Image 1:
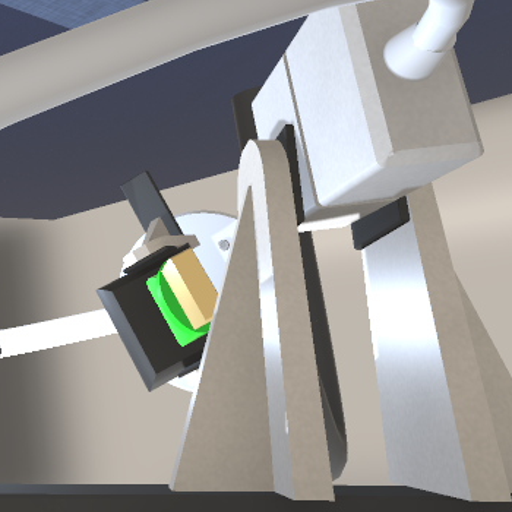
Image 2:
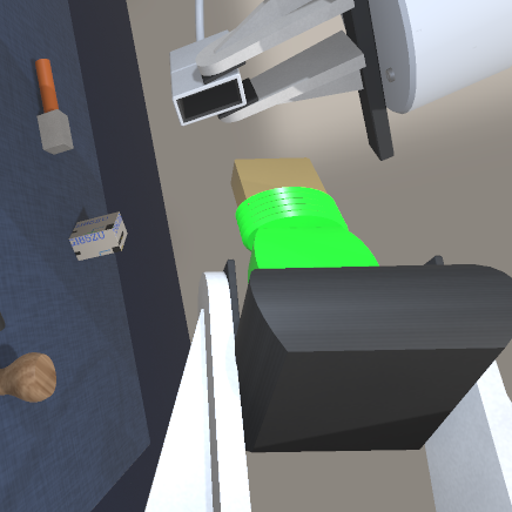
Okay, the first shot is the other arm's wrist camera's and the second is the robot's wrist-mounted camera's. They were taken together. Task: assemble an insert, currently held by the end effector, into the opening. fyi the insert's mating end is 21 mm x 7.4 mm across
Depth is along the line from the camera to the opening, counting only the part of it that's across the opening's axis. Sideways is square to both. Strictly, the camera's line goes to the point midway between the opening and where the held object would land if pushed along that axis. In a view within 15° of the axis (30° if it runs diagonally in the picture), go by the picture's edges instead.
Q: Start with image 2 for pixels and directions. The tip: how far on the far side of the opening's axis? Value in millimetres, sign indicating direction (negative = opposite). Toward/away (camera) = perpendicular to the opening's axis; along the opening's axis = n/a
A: -10
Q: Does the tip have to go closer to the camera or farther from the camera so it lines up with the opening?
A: farther
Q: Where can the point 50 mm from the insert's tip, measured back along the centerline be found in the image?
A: [317, 293]
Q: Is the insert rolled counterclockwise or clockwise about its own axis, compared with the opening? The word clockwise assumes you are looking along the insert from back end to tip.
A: clockwise
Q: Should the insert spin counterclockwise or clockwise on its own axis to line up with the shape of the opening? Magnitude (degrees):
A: counterclockwise, 21 degrees
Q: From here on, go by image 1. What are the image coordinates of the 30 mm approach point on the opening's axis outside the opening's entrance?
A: [257, 199]
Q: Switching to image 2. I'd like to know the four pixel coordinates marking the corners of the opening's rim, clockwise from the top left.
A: [179, 101], [234, 81], [239, 101], [185, 120]
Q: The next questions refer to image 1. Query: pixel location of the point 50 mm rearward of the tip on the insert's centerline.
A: [175, 307]
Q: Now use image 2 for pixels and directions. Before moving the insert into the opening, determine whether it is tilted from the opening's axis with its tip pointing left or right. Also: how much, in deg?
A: left, 3 degrees
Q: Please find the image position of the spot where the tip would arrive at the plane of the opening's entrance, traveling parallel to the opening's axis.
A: [240, 64]
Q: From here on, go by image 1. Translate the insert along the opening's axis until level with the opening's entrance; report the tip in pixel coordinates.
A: [261, 240]
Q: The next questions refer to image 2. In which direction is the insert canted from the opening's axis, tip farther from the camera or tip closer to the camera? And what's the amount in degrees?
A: farther, 1 degree
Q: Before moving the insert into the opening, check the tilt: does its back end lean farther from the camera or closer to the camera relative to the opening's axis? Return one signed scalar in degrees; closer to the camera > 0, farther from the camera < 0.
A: 1
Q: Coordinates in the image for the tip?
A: [268, 169]
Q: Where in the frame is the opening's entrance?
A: [209, 101]
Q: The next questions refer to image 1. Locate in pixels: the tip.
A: [198, 283]
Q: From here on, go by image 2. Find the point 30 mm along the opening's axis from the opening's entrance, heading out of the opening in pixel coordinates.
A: [215, 141]
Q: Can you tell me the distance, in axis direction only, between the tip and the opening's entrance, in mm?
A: 69 mm
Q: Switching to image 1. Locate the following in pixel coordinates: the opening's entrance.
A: [297, 162]
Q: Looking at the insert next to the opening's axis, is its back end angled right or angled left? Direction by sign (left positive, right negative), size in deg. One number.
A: 0
